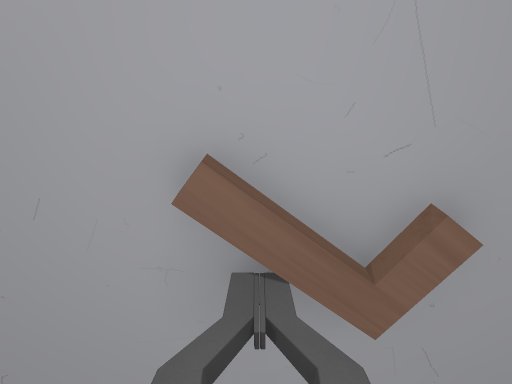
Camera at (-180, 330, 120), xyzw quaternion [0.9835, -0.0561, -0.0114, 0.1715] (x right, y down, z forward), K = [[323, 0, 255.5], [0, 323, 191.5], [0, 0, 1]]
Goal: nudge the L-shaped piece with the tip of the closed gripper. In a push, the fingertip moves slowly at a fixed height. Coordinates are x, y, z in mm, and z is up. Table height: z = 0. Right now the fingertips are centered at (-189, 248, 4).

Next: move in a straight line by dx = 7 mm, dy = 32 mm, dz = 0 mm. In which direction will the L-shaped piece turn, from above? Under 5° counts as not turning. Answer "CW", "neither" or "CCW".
CW

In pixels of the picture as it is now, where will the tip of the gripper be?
(267, 210)
